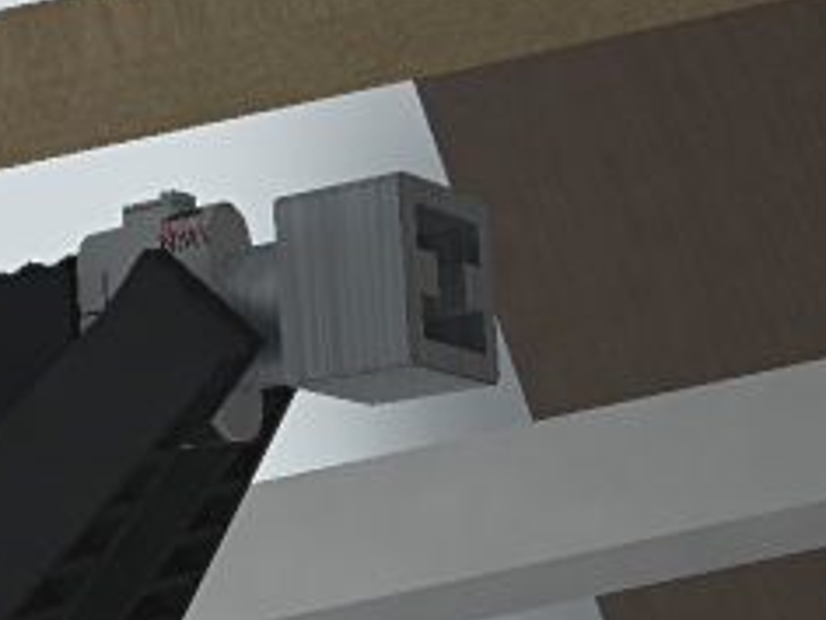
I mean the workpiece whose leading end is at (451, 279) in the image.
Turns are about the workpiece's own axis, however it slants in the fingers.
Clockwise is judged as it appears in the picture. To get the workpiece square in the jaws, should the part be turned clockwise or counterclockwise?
counterclockwise
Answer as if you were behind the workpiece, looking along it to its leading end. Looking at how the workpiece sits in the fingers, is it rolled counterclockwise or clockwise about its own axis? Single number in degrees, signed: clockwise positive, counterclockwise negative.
-11
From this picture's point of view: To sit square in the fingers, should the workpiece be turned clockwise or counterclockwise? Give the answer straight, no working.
counterclockwise
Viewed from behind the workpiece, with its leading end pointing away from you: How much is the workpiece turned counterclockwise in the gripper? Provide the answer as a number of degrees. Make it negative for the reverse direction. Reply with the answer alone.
+11
